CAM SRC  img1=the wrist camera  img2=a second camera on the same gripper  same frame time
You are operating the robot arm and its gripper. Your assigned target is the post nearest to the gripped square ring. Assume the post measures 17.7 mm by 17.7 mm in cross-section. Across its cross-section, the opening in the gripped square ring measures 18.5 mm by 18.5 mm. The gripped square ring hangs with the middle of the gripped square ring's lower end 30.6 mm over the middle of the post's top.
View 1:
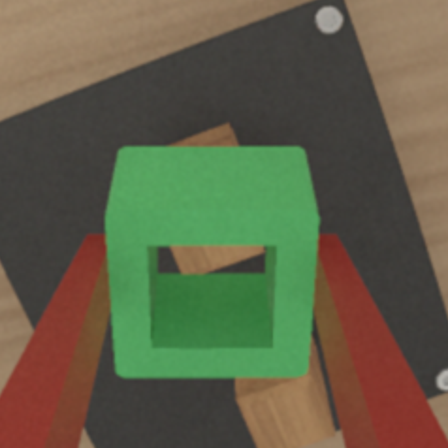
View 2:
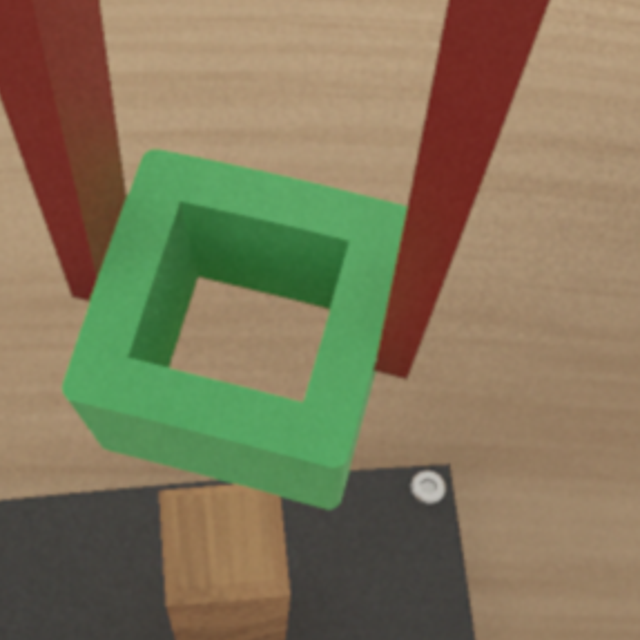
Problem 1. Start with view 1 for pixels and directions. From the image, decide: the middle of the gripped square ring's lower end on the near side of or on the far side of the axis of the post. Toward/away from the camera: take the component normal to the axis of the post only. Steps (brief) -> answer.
View 1: leading end at [211, 227], post at [208, 232]
View 2: leading end at [249, 362], post at [223, 537]
Let g be the gap along the axis, d the offset away from view 1's camera, and s the offset to the right in view 1
s ≈ 0.5 mm
In view 1 it looks -0.8 mm out along the axis: 0.35 g + 0.94 d = -0.8
In view 2 it looks 20.9 mm out along the axis: 0.34 g - 0.88 d - 0.33 s = 20.9
Solving: g = 30.4 mm, d = -12.2 mm
Answer: near side
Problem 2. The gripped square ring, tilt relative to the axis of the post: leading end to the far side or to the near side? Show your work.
If it were straight, the gripped square ring would be seen about 20° from end-on
It's seen about 30° from end-on
Its rear end leans 30 - 20 = 10° to the far side, so its leading end points to the near side
Answer: near side
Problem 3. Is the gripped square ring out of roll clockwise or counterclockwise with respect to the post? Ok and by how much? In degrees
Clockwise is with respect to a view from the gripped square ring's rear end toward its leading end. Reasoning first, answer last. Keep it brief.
Across its leading end, its midline runs from [121, 227] to [301, 227]
Matched to the post, that would run from [129, 254] to [296, 198]
So it's rolled about 21° clockwise
Answer: 21° clockwise
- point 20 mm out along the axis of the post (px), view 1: [208, 270]
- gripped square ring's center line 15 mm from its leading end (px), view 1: [211, 276]
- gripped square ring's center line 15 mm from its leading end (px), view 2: [243, 318]
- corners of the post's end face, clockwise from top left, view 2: [172, 497], [266, 489], [275, 579], [178, 587]
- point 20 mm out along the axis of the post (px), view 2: [219, 484]
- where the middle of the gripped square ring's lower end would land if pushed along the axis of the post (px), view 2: [250, 463]
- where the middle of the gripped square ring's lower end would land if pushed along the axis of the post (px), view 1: [211, 174]
